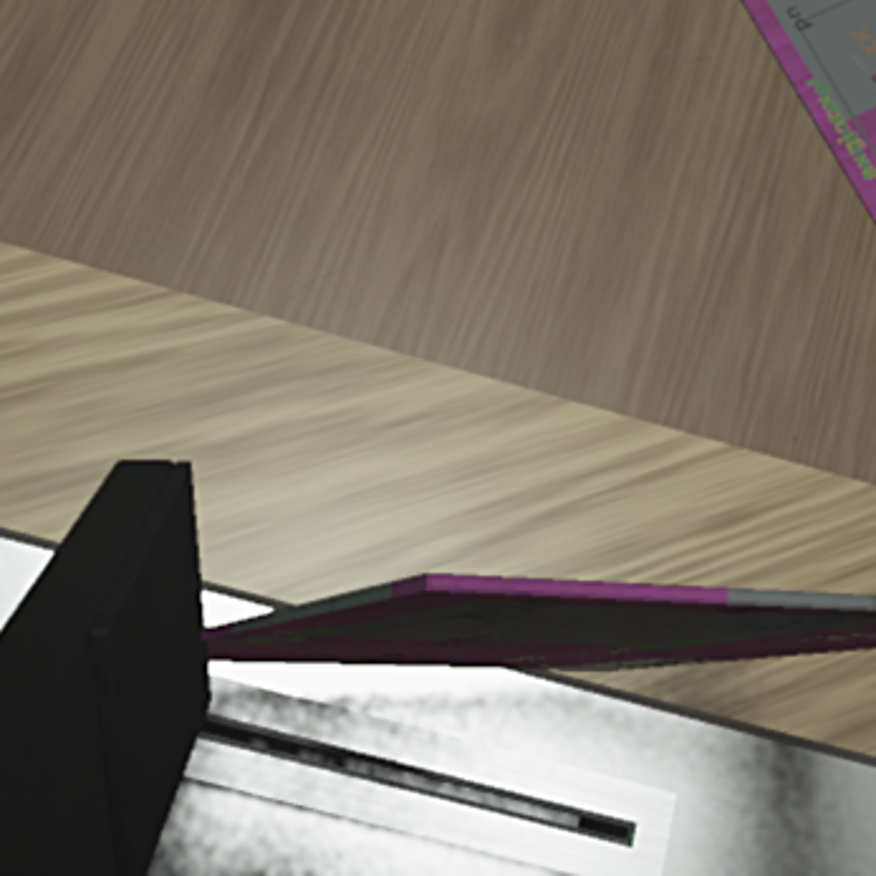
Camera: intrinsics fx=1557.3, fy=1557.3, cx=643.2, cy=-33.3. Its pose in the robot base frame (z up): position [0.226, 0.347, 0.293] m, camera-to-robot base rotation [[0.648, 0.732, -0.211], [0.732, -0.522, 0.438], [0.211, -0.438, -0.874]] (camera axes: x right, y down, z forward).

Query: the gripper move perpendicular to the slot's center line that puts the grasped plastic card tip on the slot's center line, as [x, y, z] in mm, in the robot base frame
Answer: [12.2, -2.9, 0.0]
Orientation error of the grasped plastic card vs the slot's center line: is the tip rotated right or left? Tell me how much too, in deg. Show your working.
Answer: Tip at (374, 661)
50 mm back along its center line: (584, 634)
If it were straight, that would be at (413, 630)
The difference has a component of 174.9 px right
At about 12.79 px/mm, that's 174.9 / 12.79 = 13.7 mm
Its back end leans asin(13.7 / 50) = 16° that way, so its tip points left
=> Left, 16°
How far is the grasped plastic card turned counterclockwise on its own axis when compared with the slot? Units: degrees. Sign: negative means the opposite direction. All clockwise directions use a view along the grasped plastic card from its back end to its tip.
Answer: +13
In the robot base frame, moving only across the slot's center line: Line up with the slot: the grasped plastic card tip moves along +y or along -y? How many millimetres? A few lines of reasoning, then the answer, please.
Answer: Move right ≈ 5.9 mm, along [0.66, 0.75, 0.00]
Move toward the bottom of the picture ≈ 11.0 mm, along [0.75, -0.66, 0.00]
y: 5.9 × 0.75 + 11.0 × -0.66 = -2.8 mm
=> -y, 2.8 mm
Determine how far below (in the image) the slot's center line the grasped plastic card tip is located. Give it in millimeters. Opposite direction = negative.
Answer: -11.0
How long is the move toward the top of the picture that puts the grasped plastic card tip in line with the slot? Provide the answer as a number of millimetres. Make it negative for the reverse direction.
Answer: -11.0
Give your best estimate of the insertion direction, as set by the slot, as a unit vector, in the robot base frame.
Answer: [0.00, 0.00, -1.00]
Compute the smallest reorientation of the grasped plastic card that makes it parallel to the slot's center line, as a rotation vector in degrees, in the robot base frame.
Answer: [12, -11, 0]
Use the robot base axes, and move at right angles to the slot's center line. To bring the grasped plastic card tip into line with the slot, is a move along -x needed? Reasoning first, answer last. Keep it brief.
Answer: Move right ≈ 5.9 mm, along [0.66, 0.75, 0.00]
Move toward the bottom of the picture ≈ 11.0 mm, along [0.75, -0.66, 0.00]
x: 5.9 × 0.66 + 11.0 × 0.75 = 12.1 mm
=> No
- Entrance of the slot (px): (405, 777)
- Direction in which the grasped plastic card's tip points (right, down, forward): [-0.47, 0.40, 0.79]
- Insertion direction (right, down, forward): [-0.21, 0.44, 0.87]
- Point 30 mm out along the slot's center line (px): (428, 781)
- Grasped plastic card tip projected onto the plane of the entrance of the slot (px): (361, 672)
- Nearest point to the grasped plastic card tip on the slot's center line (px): (424, 780)
